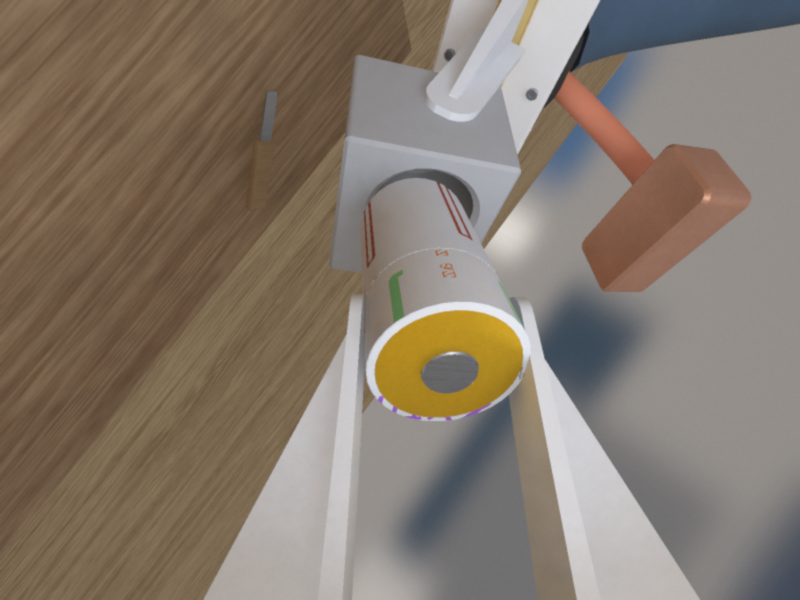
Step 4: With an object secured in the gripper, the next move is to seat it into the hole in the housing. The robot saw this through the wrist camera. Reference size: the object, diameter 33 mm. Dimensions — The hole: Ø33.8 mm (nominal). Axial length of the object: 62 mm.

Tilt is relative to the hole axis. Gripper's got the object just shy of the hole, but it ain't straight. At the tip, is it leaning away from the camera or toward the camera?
Away
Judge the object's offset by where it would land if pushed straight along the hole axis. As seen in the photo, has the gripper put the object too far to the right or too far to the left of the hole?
It has put it too far to the left.
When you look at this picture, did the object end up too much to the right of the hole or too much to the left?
left
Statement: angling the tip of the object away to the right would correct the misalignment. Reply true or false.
true
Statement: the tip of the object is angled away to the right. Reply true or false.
false
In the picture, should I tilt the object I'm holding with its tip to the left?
No
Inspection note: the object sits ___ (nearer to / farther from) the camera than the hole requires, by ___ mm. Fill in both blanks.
Nearer to, 2.4 mm
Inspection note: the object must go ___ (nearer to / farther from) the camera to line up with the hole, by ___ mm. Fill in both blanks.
Farther from, 2.4 mm
